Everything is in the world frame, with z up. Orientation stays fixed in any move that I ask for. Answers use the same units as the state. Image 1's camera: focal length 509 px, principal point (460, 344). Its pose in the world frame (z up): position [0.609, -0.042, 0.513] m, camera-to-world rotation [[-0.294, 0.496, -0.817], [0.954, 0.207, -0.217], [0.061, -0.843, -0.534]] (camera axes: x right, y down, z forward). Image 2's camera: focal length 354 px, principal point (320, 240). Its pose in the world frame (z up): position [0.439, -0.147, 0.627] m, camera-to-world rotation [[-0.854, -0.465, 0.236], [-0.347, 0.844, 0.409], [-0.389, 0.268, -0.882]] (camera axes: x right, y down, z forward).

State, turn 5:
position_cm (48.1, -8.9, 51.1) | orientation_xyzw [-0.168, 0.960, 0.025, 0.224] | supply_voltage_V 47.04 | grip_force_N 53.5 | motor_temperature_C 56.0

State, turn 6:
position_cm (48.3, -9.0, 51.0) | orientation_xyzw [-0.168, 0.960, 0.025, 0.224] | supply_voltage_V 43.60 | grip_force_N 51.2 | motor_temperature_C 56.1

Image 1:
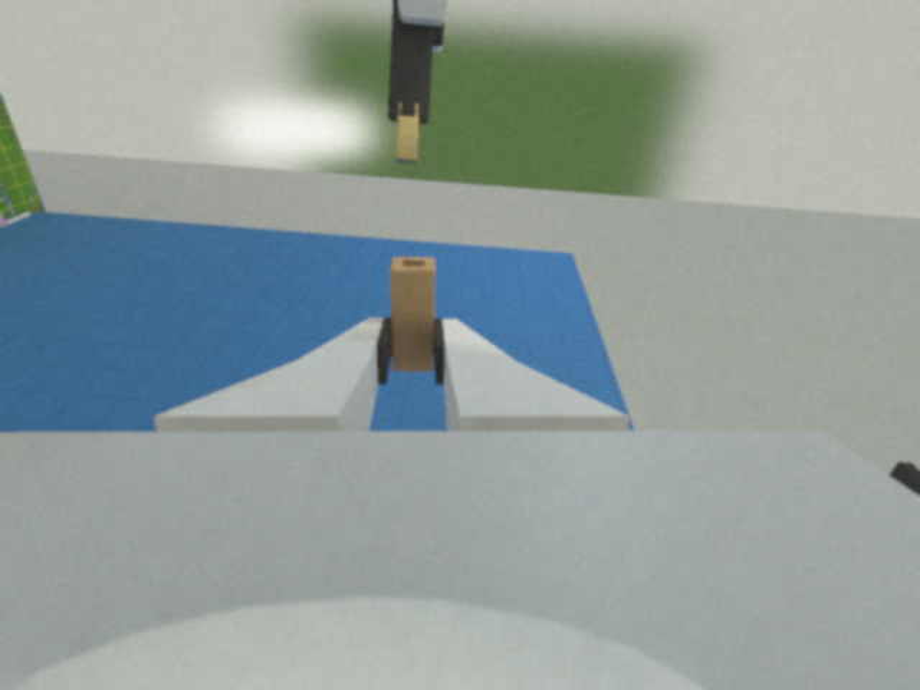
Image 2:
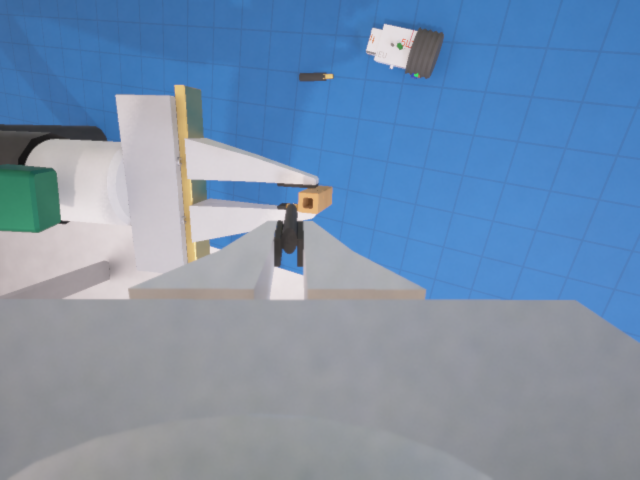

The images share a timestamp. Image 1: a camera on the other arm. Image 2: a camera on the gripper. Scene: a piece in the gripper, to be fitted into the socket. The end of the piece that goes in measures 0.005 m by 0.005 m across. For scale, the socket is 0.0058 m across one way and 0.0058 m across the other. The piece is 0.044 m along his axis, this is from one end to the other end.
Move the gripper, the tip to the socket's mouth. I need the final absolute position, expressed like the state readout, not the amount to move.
(48.5, -8.7, 48.6)
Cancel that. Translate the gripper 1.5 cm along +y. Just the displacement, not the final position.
(0.0, 1.5, 0.0)
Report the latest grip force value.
51.2 N
